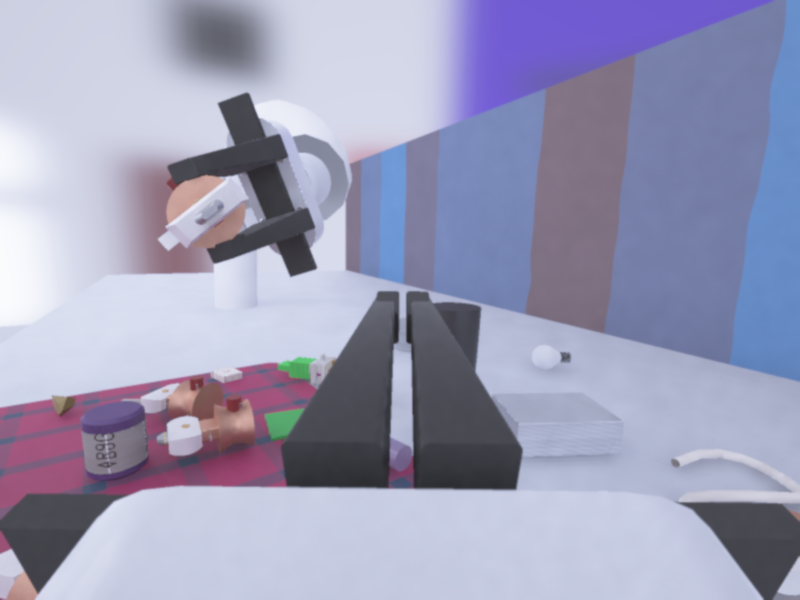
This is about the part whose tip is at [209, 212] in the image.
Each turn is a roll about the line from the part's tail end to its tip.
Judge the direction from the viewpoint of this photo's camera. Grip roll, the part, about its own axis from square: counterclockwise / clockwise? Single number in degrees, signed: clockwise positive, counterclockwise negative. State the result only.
-19
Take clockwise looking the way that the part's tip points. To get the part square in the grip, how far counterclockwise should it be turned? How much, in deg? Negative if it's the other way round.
19
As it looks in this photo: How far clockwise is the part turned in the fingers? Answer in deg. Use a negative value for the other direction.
-19
